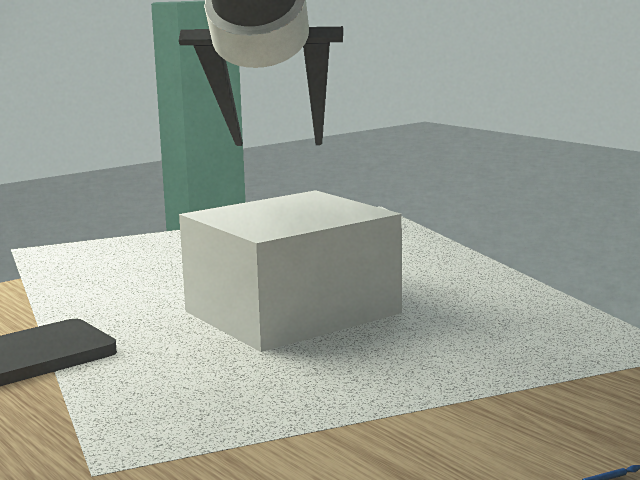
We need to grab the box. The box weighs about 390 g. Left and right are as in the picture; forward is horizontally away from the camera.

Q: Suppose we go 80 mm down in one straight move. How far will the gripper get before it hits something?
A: About 53 mm
